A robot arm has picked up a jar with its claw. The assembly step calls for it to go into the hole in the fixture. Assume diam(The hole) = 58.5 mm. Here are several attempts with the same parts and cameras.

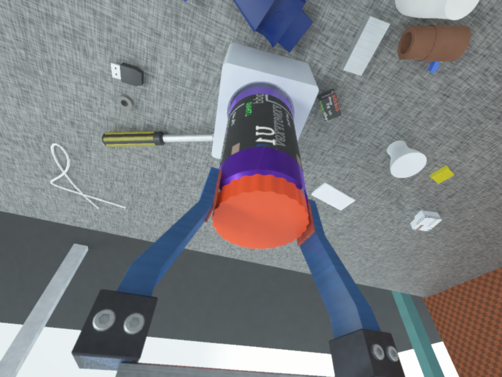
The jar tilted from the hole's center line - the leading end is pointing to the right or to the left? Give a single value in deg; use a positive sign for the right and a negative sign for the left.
0
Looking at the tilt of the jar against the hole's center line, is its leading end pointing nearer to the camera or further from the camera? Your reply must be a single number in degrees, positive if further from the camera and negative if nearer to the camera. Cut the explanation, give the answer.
0
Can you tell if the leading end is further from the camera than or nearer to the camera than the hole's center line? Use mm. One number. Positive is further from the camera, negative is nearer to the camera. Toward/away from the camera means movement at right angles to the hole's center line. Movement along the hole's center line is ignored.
0.0
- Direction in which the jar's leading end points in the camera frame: [0.00, -0.71, 0.70]
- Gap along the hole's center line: 2.6 mm

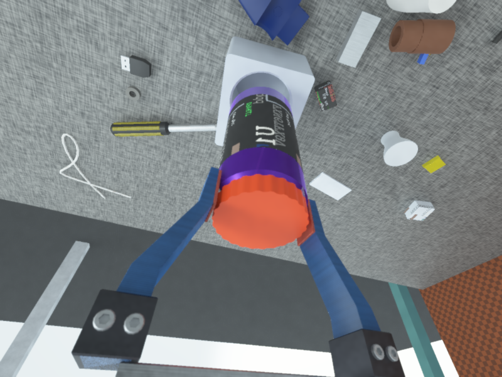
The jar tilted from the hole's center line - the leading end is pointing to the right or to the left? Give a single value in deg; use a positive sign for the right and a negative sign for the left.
0
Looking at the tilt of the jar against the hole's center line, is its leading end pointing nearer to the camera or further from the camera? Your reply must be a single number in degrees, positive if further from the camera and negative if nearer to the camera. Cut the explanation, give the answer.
0
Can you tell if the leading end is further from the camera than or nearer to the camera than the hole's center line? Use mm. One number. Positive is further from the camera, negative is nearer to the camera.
-0.1
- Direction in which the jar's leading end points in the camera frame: [0.00, -0.71, 0.70]
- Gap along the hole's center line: 25.9 mm

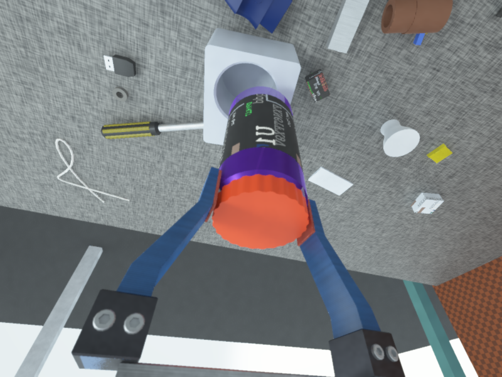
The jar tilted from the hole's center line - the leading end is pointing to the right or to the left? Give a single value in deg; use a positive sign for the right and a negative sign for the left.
0
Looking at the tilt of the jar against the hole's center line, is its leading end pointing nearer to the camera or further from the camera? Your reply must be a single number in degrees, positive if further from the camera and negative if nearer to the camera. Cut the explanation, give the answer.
0
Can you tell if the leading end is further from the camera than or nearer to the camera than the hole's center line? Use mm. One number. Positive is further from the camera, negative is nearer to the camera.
8.6
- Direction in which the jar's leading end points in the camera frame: [0.00, -0.71, 0.70]
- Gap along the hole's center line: 20.6 mm

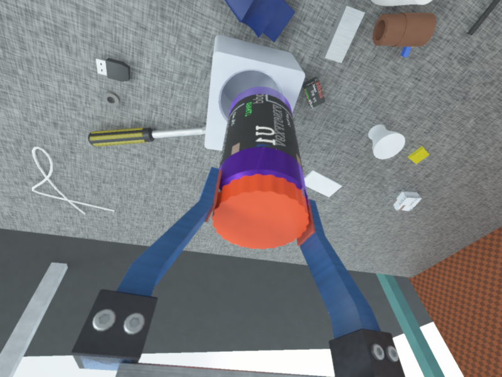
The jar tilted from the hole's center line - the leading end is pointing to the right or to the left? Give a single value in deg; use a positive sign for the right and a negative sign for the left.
6
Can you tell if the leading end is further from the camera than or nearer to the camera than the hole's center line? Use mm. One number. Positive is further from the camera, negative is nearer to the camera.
5.4
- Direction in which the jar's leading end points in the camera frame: [0.00, -0.71, 0.70]
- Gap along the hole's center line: 19.7 mm

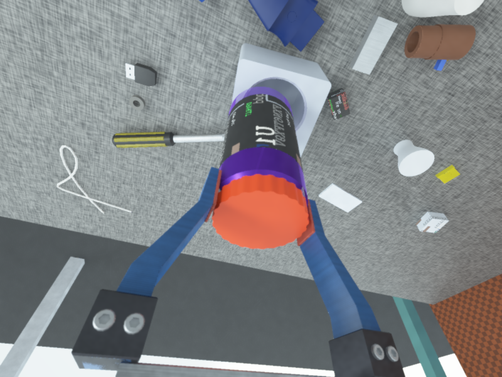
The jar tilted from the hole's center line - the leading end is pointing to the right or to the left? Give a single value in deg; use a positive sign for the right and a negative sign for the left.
1
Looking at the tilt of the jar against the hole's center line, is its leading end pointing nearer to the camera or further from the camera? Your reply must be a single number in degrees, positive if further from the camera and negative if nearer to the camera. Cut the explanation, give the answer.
-3
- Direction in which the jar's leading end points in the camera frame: [0.00, -0.71, 0.70]
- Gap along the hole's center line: 8.3 mm

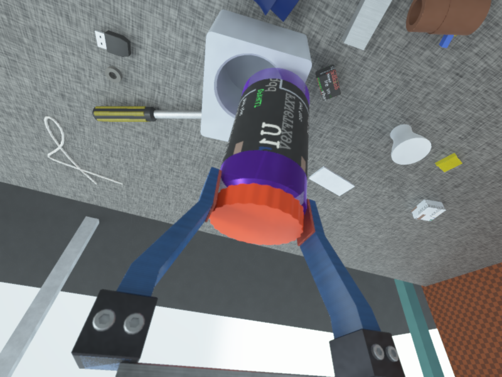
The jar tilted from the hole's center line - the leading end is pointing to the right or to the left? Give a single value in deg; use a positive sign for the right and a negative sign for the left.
4
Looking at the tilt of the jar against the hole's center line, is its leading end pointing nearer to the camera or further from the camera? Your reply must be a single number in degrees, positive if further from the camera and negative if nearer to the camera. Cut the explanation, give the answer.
-7
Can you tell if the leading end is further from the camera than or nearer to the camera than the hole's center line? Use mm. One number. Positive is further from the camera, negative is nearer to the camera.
1.0
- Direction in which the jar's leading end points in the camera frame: [0.13, -0.82, 0.55]
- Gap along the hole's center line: 5.1 mm
